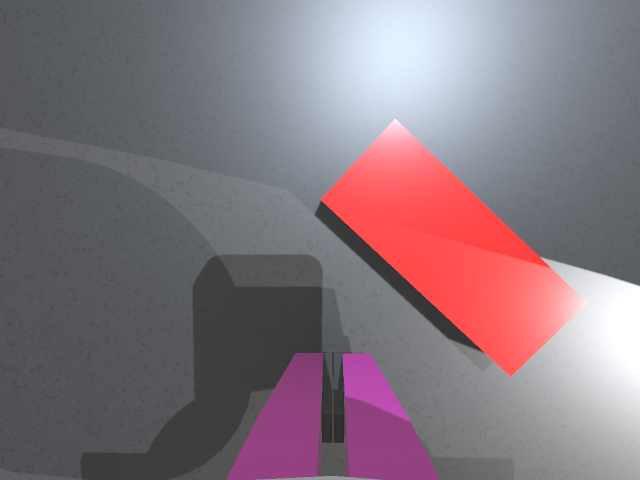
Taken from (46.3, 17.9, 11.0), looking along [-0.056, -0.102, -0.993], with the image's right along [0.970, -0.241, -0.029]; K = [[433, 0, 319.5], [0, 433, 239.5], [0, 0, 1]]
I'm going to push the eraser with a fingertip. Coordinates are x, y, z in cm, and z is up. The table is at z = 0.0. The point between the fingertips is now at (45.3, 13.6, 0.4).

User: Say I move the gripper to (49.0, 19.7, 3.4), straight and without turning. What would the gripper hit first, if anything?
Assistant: Nothing

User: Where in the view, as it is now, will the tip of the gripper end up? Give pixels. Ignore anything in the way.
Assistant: (465, 49)

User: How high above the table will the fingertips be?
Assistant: 3.4 cm
